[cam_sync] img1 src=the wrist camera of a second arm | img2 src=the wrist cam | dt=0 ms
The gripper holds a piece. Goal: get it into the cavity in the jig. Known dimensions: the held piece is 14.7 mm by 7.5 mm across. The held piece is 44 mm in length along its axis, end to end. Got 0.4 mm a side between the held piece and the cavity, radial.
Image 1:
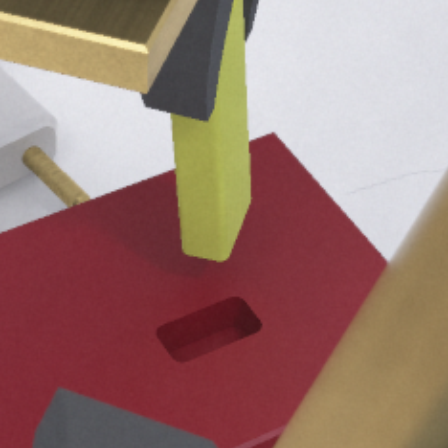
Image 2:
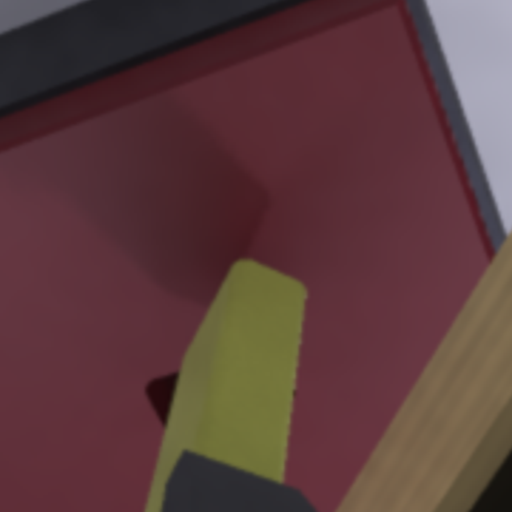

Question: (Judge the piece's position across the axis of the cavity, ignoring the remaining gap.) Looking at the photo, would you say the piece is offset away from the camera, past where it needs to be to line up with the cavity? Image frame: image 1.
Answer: Yes
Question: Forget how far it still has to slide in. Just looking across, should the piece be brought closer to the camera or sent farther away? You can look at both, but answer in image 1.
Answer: closer
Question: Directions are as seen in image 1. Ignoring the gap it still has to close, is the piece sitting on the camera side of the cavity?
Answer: No
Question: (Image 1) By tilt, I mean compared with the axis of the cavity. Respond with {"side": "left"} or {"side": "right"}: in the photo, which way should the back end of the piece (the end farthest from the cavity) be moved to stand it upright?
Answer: {"side": "right"}
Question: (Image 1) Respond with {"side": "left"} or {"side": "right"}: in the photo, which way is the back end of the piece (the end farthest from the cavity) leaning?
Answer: {"side": "left"}
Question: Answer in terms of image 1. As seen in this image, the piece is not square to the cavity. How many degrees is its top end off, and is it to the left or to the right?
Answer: 4 degrees, to the left
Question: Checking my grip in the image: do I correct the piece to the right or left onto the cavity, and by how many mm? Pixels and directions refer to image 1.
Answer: Left, 1 mm
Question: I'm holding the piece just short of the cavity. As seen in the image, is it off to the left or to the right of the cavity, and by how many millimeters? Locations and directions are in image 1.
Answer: To the right, 1 mm
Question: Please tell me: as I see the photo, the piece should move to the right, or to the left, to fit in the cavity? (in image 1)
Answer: To the left
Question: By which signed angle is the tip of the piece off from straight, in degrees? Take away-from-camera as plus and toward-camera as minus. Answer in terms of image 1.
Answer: +3°
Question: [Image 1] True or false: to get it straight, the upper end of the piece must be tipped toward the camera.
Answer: False
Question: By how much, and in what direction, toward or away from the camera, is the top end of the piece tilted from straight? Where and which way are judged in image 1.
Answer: 3° toward the camera
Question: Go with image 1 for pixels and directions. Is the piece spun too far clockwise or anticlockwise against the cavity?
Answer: anticlockwise
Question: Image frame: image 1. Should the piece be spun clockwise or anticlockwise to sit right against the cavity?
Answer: clockwise
